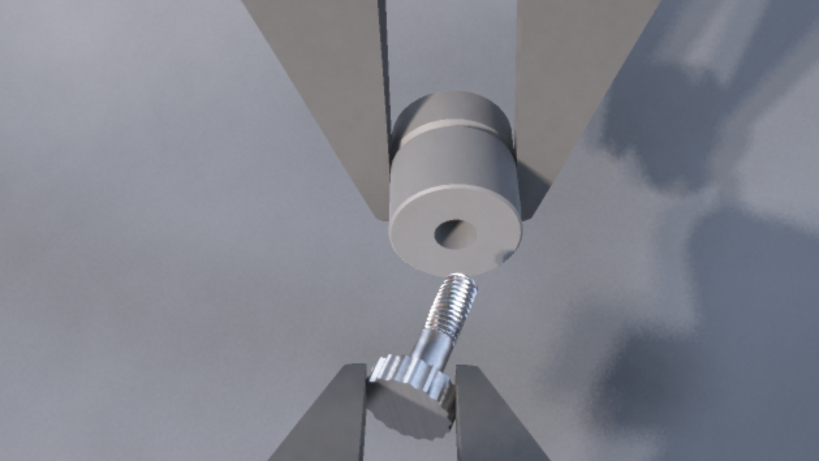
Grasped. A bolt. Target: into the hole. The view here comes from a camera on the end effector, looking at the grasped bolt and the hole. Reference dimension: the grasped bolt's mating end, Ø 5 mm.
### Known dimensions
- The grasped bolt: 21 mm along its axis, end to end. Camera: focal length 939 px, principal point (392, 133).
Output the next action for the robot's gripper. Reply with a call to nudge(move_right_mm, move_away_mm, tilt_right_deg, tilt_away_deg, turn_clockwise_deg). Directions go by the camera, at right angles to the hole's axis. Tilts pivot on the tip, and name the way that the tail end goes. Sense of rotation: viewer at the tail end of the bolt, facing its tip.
nudge(-0.6, 2.1, 21, 0, 0)
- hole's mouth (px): (455, 234)
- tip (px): (461, 284)
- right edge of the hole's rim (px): (477, 234)
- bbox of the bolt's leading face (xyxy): [445, 272, 478, 296]
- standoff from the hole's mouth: 11.5 mm
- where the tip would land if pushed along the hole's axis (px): (458, 224)
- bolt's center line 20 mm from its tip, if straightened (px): (467, 409)
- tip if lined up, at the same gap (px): (458, 294)
